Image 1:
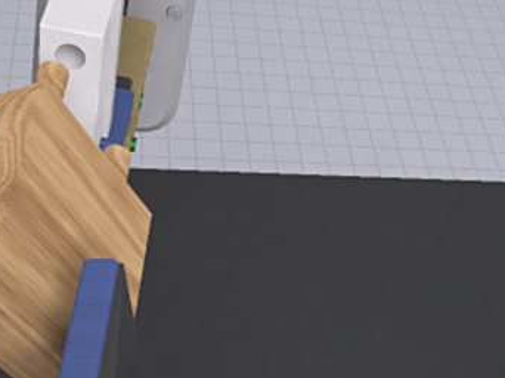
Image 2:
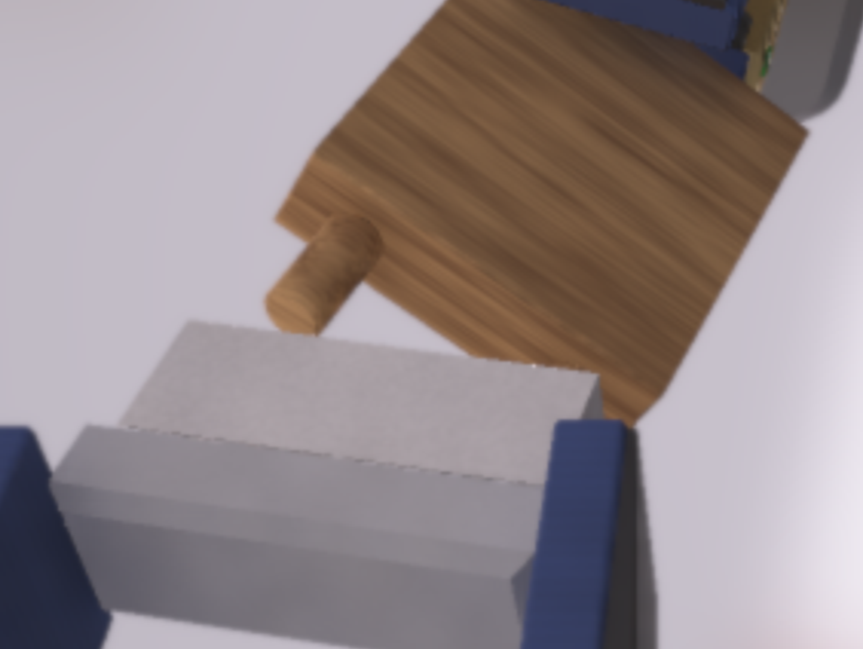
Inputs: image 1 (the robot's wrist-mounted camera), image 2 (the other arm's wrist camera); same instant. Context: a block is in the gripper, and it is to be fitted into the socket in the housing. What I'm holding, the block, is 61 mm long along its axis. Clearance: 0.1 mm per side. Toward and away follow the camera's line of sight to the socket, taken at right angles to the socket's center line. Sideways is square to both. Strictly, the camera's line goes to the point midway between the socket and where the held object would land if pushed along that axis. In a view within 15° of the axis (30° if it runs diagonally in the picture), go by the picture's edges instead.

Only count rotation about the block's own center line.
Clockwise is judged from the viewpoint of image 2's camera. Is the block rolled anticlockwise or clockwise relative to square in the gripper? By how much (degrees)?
Clockwise, 21°

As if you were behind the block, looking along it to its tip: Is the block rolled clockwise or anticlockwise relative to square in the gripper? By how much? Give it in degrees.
Anticlockwise, 21°

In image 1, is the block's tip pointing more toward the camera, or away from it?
Away

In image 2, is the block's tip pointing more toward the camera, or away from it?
Toward

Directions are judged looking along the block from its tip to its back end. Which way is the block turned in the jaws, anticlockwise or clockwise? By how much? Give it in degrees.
Clockwise, 21°
